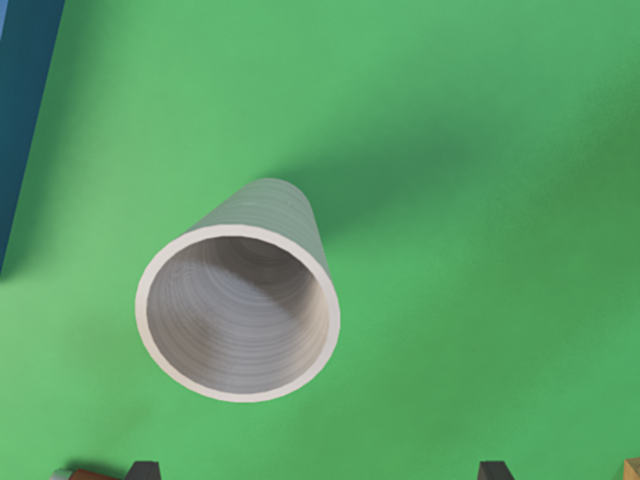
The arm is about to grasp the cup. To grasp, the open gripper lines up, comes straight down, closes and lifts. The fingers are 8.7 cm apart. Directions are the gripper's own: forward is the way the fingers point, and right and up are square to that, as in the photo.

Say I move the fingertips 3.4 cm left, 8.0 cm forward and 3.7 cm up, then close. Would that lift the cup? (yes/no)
yes

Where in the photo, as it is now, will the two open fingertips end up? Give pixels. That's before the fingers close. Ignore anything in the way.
[132, 244] and [342, 244]

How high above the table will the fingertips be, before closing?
6.3 cm
